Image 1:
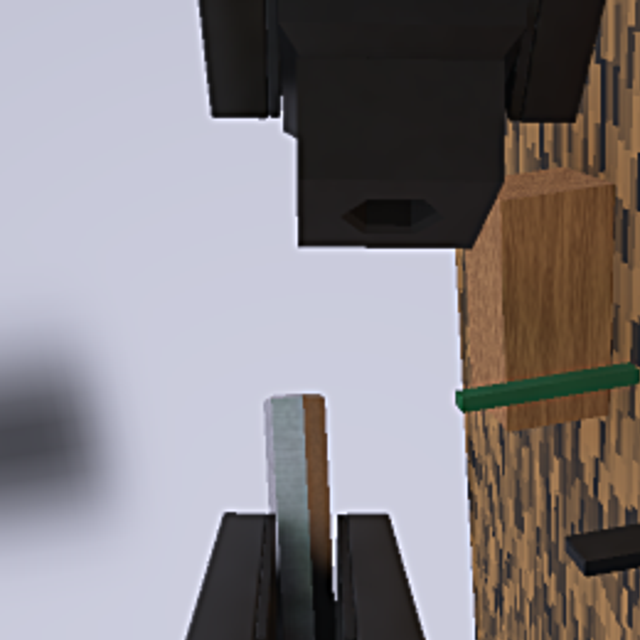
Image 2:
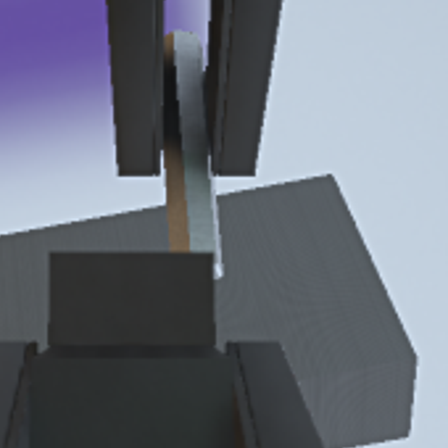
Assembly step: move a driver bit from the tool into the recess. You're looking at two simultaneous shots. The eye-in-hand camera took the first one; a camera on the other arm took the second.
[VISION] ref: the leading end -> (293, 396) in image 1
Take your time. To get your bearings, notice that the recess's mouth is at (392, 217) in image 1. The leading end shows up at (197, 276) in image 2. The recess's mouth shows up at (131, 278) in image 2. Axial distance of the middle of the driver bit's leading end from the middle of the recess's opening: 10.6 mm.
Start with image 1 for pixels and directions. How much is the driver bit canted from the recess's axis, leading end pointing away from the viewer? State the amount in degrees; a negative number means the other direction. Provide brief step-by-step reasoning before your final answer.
If it were straight, the driver bit would be seen about 79° from end-on
It's seen about 84° from end-on
Its rear end leans 84 - 79 = 5° away from the viewer, so its leading end points toward the viewer
Answer: -5
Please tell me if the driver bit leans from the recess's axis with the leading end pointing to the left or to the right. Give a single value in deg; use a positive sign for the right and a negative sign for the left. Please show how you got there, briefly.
Leading end at (293, 396)
20 mm back along its center line: (302, 565)
If it were straight, that would be at (293, 566)
The difference has a component of 8.5 px to the right
At about 8.43 px/mm, that's 8.5 / 8.43 = 1.0 mm
Its rear end leans asin(1.0 / 20) = 3° that way, so its leading end points to the left
Answer: -3
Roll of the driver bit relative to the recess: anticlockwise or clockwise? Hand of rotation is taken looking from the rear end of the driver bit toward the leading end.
Anticlockwise
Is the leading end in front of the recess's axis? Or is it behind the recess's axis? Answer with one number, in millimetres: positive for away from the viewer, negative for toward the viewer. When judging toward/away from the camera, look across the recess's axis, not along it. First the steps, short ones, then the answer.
Image 1: leading end at (293, 396), recess at (392, 217)
Image 2: leading end at (197, 276), recess at (131, 278)
Let g be the gap along the axis, d the offset away from image 1's camera, and s the offset to the right in image 1
s ≈ -10.0 mm
In image 1 it looks 19.5 mm out along the axis: 0.93 g + 0.36 d + 0.02 s = 19.5
In image 2 it looks 0.2 mm out along the axis: 0.94 g - 0.35 d + 0.01 s = 0.2
Solving: g = 10.5 mm, d = 27.5 mm
Answer: 27.5
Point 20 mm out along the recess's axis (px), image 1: (391, 439)
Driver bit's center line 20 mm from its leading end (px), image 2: (187, 151)
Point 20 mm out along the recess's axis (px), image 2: (131, 114)
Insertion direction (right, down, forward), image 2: [0.00, 0.98, -0.22]
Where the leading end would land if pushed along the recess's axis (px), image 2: (198, 349)
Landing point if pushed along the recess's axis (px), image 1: (294, 306)
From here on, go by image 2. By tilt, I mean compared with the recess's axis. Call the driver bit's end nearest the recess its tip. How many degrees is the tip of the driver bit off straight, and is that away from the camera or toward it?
6°, toward the camera
